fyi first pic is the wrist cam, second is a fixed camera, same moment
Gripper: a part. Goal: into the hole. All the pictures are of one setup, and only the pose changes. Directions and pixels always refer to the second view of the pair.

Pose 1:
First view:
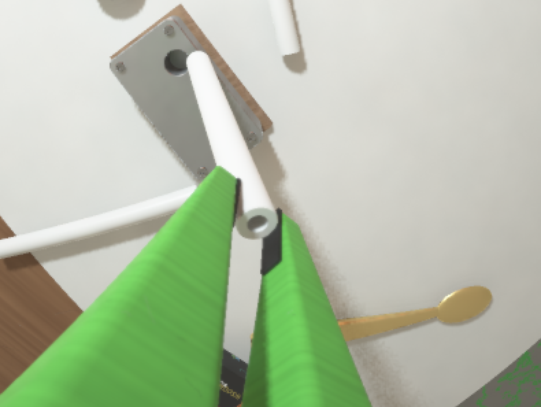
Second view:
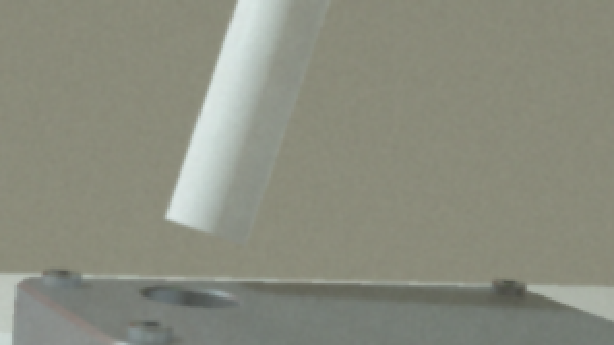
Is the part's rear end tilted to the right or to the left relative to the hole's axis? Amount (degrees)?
Right, 13°

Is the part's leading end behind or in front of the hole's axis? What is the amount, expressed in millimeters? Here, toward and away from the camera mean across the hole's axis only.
Behind, 10.9 mm

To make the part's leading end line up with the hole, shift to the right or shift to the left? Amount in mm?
Left, 1.1 mm
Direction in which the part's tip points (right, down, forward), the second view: [-0.32, 0.93, 0.16]
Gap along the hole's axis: 6.9 mm

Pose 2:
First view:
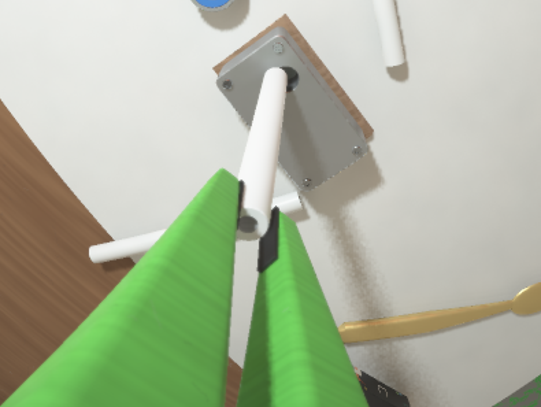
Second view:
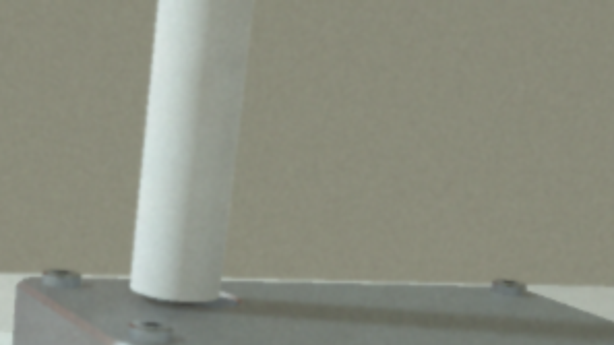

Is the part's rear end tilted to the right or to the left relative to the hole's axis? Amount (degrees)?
Right, 1°

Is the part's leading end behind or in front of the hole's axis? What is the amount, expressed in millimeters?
In front, 4.6 mm

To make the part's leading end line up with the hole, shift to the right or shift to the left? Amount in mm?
Right, 2.1 mm
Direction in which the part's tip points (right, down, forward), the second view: [-0.11, 0.94, 0.33]
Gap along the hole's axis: 1.3 mm

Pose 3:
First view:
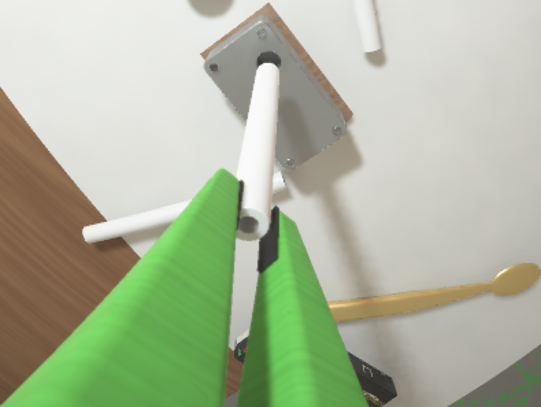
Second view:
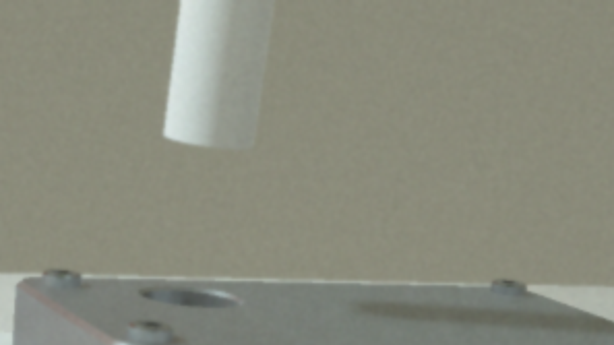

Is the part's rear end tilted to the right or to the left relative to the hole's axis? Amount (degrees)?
Right, 2°

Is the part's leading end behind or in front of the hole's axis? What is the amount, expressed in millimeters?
In front, 0.1 mm

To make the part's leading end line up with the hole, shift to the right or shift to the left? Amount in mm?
Left, 0.4 mm
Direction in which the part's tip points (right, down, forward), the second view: [-0.13, 0.94, 0.32]
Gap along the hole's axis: 19.7 mm
